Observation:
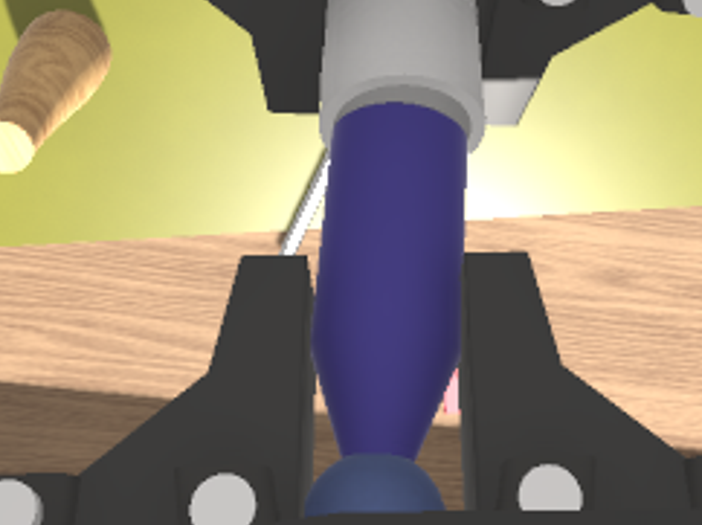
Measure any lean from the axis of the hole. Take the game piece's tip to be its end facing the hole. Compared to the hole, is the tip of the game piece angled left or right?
Right.
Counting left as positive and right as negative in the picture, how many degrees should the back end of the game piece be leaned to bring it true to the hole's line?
-4°
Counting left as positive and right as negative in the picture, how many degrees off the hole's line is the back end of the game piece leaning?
4°
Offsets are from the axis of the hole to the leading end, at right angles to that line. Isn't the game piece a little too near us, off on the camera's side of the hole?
Yes
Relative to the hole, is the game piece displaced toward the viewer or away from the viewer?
Toward the viewer
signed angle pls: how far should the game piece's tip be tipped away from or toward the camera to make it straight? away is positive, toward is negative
+6°
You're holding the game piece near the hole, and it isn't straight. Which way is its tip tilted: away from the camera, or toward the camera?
toward
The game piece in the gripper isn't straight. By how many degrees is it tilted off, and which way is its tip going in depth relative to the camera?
6°, tip toward the camera
